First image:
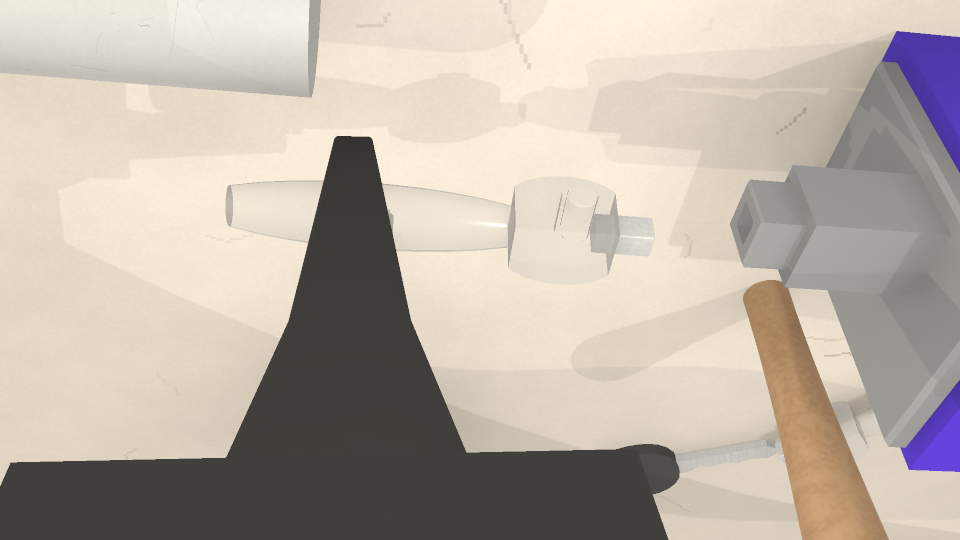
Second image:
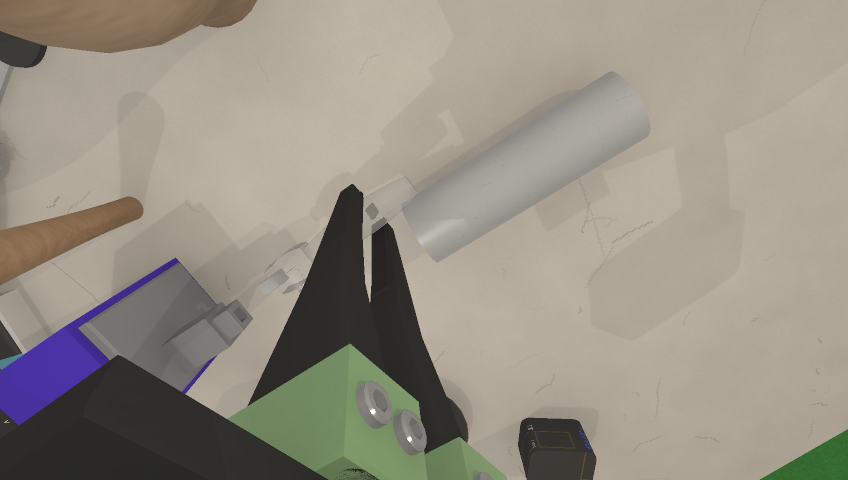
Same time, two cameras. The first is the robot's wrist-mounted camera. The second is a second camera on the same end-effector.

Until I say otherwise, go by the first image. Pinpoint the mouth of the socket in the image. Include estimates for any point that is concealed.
[744, 223]
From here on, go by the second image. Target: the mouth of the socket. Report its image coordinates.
[240, 314]
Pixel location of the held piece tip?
[263, 288]
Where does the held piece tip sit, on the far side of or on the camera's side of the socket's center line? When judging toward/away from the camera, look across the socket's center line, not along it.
Camera's side
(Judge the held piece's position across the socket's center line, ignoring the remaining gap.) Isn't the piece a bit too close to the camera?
Yes
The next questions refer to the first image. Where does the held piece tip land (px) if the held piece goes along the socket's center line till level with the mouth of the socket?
[738, 243]
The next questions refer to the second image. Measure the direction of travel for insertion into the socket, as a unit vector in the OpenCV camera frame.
[-0.84, 0.51, 0.18]
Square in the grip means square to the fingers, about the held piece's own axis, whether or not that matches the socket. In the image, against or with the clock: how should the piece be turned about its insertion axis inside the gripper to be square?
against the clock
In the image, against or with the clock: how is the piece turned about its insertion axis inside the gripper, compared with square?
with the clock
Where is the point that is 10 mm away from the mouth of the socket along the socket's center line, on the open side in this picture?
[261, 301]
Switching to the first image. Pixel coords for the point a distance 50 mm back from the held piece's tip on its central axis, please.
[335, 214]
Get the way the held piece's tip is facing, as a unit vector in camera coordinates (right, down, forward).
[1.00, 0.07, 0.06]
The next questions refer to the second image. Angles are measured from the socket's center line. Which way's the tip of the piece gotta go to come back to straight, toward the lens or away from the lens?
Away
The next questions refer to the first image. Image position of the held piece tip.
[650, 237]
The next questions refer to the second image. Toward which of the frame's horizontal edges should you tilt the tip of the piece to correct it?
Toward the top edge
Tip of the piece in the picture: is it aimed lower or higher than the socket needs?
lower
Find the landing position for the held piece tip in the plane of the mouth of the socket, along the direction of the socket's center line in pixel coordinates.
[233, 308]
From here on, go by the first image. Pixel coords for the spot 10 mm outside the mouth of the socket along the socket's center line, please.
[684, 219]
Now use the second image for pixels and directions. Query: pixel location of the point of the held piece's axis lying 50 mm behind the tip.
[373, 211]
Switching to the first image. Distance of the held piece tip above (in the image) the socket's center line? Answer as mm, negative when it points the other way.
-3
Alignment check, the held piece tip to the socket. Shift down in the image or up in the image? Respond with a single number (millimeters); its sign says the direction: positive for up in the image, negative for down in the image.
3
